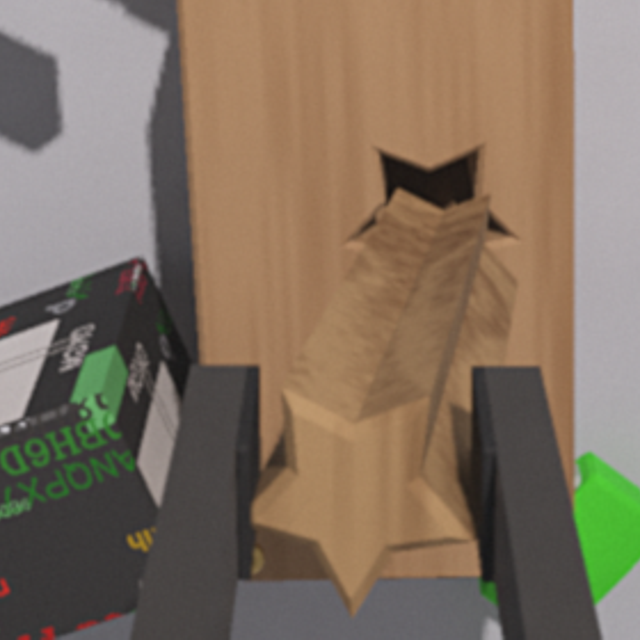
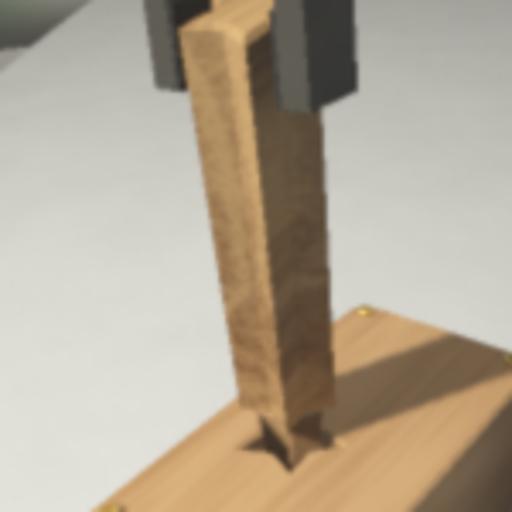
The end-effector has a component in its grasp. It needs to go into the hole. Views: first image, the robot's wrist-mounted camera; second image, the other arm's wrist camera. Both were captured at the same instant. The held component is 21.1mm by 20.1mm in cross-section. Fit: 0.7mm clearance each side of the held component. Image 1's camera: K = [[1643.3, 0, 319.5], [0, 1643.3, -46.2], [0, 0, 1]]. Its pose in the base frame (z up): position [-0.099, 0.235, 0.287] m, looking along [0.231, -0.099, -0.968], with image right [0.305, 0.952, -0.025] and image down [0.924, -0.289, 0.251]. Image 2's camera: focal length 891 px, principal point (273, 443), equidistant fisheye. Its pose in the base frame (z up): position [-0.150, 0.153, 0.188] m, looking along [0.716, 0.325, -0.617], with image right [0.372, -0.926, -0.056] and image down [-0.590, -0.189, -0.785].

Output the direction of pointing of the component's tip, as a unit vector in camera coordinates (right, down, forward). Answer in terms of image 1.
[0.16, -0.05, 0.99]

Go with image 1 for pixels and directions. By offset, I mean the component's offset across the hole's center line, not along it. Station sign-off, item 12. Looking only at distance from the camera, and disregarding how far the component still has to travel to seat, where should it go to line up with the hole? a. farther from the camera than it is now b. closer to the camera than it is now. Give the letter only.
b

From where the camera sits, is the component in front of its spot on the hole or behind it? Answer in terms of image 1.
behind

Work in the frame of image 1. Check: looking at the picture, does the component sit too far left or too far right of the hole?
Too far right

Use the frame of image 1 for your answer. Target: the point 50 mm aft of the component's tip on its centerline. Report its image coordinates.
(405, 354)

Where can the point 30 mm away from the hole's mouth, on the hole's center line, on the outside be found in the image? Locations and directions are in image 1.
(440, 311)

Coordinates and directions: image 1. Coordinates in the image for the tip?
(443, 252)

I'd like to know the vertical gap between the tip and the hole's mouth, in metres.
0.0087 m

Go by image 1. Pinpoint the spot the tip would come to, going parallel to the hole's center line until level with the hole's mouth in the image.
(441, 227)

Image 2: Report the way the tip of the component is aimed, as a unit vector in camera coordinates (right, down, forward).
[0.08, 0.61, 0.79]

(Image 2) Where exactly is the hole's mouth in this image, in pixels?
(291, 435)

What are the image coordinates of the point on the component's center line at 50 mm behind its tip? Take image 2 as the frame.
(270, 221)

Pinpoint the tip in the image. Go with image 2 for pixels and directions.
(288, 398)

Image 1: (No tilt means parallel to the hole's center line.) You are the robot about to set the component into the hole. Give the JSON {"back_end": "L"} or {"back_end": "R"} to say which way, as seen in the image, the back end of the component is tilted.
{"back_end": "L"}

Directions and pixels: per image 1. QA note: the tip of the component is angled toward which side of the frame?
Right

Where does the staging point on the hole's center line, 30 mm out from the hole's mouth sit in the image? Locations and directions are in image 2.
(284, 321)

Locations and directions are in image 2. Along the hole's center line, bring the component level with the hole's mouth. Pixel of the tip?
(290, 429)

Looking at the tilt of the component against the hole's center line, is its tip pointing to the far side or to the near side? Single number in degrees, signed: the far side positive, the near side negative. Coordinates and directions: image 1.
12

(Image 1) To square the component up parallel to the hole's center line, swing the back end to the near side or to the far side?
far side

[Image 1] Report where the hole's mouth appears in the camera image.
(430, 217)

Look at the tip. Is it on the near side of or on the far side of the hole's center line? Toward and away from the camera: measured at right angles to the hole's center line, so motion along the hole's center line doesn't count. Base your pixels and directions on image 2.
far side

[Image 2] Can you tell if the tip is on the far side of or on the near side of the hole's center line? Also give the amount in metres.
far side, 0.0022 m
